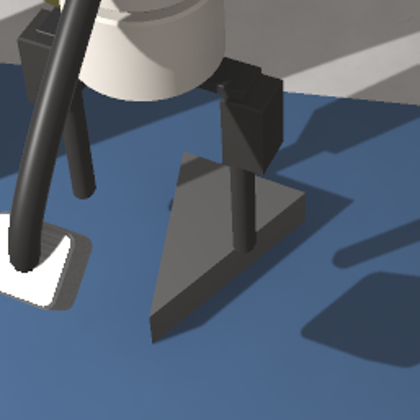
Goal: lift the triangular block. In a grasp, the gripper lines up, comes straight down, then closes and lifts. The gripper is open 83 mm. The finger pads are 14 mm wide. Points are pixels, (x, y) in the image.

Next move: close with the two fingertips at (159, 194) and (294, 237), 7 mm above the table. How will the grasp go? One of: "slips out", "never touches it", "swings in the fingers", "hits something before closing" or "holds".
holds
